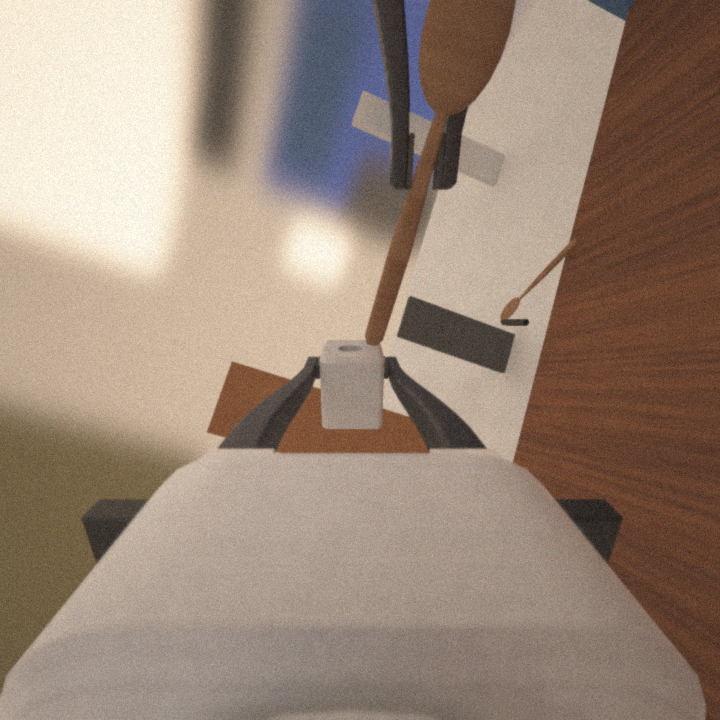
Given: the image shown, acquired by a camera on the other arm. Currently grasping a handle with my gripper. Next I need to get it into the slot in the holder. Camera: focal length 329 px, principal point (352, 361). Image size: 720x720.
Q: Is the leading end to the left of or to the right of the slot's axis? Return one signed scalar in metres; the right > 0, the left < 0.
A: 0.011
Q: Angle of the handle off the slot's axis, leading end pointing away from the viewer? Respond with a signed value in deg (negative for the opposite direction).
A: 11
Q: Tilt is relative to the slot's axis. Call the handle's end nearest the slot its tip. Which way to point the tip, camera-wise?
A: Toward the camera.
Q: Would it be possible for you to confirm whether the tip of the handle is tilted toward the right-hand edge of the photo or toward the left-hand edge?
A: It is tilted toward the left-hand edge.
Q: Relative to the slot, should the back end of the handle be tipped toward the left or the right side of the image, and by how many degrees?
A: Toward the left side, 13 degrees
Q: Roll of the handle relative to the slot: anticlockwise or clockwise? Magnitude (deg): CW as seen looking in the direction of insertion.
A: 4° anticlockwise
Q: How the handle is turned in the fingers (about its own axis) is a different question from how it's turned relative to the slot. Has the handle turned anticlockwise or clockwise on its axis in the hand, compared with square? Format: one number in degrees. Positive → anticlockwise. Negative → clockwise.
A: 3
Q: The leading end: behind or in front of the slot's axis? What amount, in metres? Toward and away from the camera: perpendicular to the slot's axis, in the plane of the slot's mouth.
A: 0.001 m in front
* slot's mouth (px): (350, 348)
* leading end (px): (372, 343)
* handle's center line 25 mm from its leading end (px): (385, 299)
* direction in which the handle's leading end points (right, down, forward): [-0.22, 0.80, 0.55]
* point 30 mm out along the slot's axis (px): (350, 290)
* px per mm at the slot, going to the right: 1.9
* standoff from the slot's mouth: 0.003 m
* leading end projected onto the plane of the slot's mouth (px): (371, 349)
